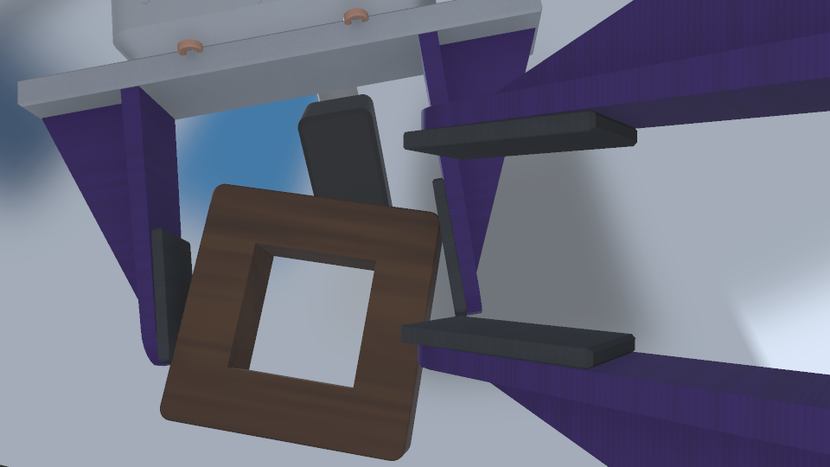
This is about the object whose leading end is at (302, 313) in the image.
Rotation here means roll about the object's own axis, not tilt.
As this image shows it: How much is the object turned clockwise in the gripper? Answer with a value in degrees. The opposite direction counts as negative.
18

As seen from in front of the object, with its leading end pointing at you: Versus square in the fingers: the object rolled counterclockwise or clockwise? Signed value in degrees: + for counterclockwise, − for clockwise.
-18

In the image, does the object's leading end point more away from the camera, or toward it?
toward

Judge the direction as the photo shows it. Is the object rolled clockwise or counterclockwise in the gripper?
clockwise
